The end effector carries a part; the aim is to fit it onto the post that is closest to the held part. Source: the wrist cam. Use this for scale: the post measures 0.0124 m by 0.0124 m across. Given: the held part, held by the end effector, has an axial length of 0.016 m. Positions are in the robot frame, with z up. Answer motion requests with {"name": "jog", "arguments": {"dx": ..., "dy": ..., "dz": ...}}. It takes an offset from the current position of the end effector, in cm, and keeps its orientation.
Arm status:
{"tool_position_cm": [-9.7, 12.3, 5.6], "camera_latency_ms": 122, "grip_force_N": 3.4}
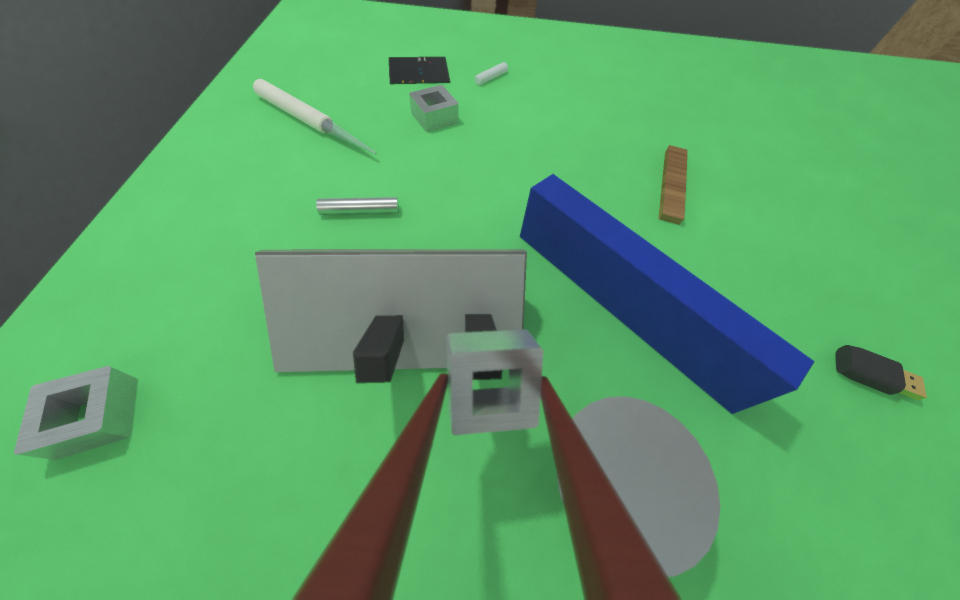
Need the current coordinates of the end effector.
[-9.7, 12.3, 5.6]
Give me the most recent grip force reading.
3.4 N
